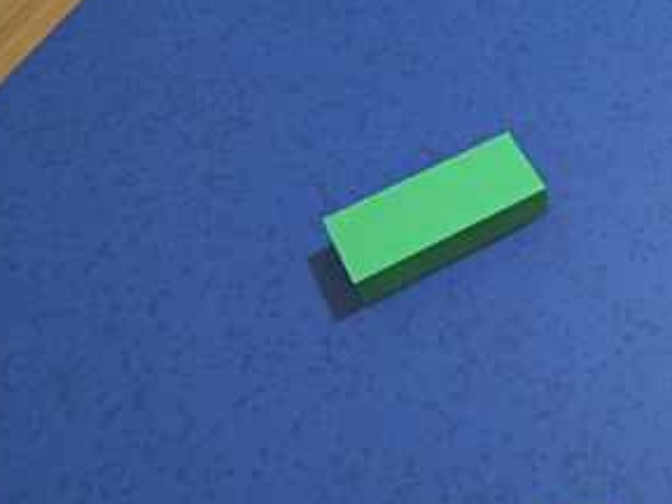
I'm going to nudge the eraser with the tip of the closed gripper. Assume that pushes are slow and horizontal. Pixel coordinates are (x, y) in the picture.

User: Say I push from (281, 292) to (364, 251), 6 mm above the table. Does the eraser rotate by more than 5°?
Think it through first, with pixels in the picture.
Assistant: In the picture, it goes mostly right.
The center of mass is at (438, 215).
The push's line passes through the center of mass.
Pushing right, through the center of mass, slides it with almost no turn.
Answer: No.
